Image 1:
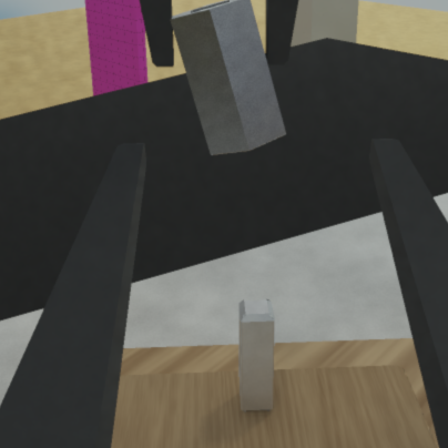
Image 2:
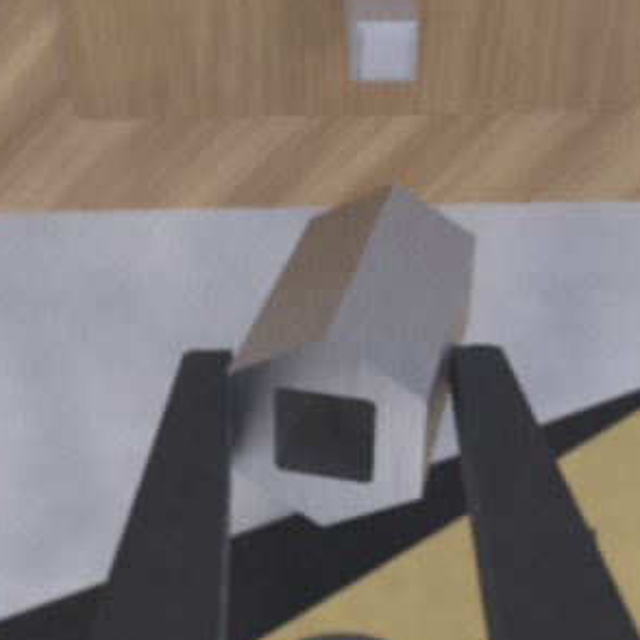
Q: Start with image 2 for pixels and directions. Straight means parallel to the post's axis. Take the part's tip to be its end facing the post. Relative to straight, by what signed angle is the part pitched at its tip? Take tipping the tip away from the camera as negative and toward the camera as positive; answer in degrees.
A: -9°

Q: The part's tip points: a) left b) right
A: b

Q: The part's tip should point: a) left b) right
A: a

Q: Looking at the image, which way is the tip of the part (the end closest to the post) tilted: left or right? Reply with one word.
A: right

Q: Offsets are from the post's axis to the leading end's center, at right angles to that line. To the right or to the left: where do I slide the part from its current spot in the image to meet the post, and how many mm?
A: To the right, 3.9 mm

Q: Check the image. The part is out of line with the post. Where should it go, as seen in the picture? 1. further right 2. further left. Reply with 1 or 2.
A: 1

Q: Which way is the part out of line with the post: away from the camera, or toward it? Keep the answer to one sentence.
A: It is out of line away from the camera.

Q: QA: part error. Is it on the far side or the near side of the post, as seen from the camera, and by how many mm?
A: Far side, 1.8 mm

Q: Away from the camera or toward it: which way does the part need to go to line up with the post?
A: toward
